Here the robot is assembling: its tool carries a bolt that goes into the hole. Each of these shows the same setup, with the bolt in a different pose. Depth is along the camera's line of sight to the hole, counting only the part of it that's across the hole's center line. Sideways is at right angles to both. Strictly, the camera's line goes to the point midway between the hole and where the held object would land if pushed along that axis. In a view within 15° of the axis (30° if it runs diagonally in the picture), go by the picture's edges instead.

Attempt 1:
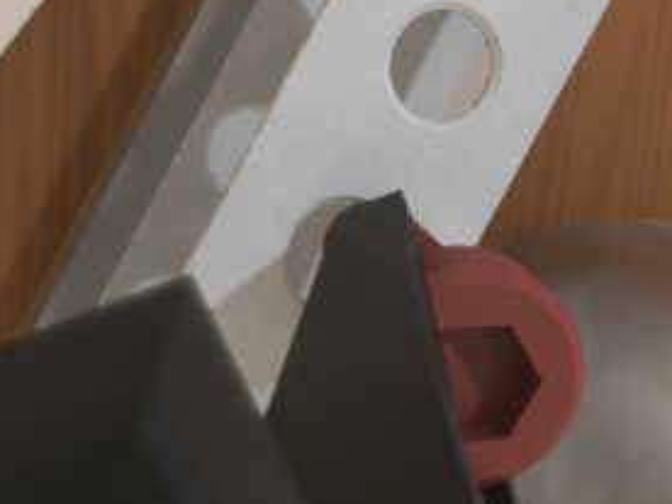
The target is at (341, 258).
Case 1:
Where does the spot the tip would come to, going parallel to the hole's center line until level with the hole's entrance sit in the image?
(368, 246)

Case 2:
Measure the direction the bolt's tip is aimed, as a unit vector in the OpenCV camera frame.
[-0.17, -0.26, 0.95]

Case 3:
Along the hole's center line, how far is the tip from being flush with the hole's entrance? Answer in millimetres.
1.4 mm

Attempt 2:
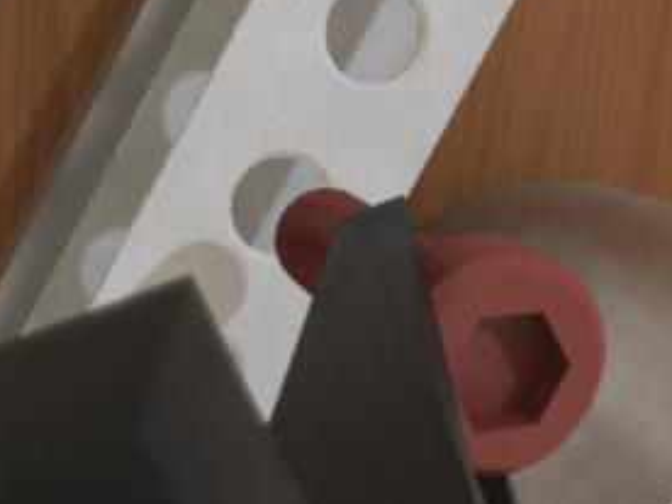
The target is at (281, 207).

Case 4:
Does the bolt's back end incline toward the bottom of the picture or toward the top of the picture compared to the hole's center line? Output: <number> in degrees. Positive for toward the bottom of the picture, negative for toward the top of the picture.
0

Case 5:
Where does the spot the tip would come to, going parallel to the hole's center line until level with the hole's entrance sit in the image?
(281, 207)

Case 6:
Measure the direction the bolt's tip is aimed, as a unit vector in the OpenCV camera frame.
[-0.34, -0.27, 0.90]

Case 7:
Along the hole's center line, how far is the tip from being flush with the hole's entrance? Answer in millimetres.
22.4 mm

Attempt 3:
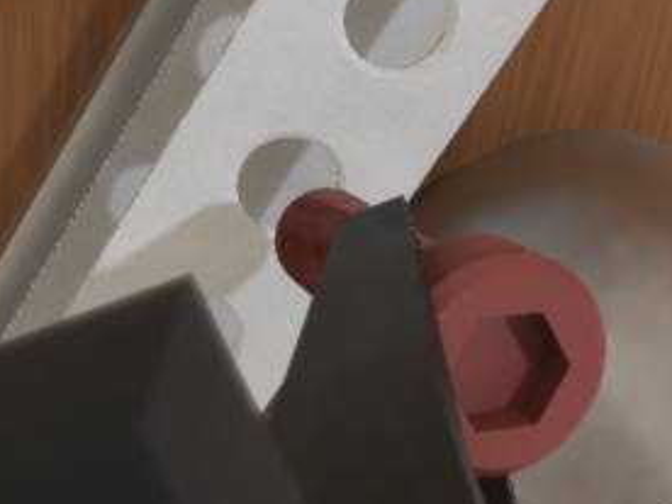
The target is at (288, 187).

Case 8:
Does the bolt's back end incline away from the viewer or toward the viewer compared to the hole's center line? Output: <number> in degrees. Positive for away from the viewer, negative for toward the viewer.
-9

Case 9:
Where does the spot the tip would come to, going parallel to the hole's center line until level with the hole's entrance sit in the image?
(302, 182)

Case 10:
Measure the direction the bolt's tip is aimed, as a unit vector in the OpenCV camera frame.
[-0.34, -0.27, 0.90]

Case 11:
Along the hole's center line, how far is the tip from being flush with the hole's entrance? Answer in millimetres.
21.5 mm

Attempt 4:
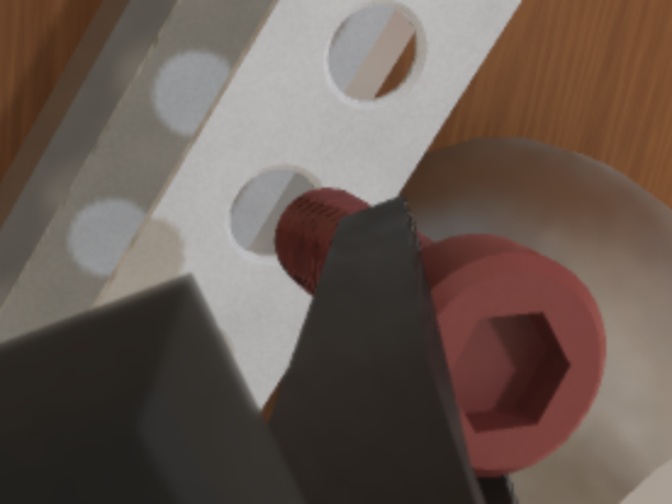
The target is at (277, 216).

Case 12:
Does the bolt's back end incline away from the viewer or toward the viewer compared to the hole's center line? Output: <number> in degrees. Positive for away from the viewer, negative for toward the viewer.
-12

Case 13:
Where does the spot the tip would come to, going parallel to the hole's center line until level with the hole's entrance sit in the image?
(254, 162)

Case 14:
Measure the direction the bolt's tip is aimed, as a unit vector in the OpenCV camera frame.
[-0.34, -0.27, 0.90]

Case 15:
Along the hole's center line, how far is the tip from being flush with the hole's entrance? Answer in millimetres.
31.2 mm

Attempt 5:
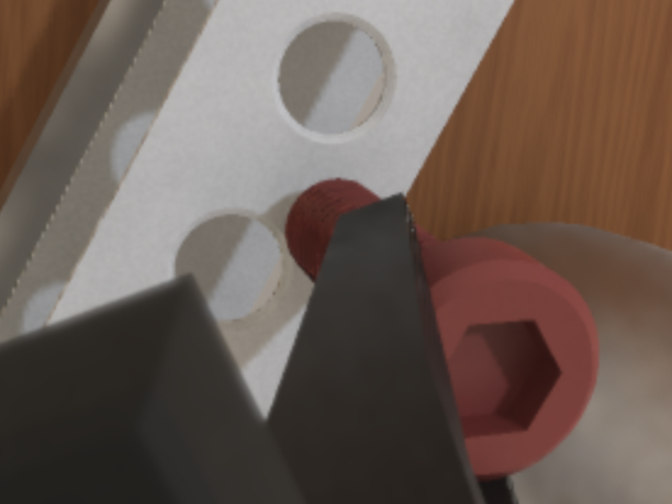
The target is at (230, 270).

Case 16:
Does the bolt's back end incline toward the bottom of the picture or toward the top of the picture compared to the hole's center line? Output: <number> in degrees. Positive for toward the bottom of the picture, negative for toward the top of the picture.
1

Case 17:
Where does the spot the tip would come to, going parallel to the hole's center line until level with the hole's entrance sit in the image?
(325, 221)

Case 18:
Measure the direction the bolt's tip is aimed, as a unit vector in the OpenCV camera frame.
[-0.30, -0.30, 0.91]

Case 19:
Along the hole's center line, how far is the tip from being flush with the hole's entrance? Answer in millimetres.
4.5 mm

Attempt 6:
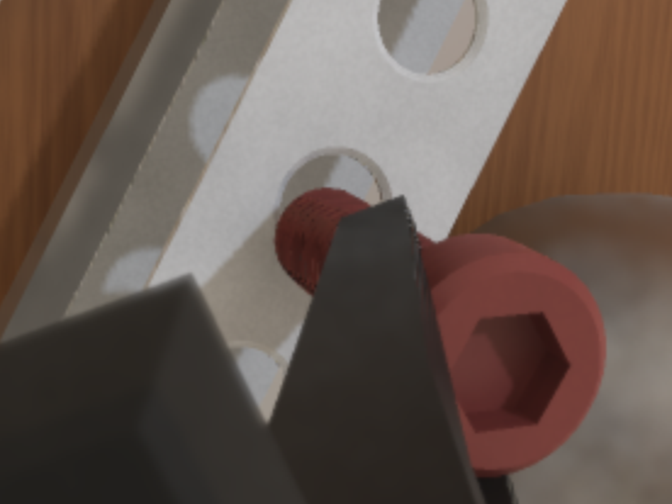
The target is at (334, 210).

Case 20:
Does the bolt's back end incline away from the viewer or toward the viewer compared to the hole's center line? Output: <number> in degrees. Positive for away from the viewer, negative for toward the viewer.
-1

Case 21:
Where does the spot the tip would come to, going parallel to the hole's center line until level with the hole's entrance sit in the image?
(317, 235)

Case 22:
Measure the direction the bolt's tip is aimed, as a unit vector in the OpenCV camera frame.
[-0.34, -0.27, 0.90]

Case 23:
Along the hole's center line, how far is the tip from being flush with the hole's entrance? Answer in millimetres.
2.3 mm
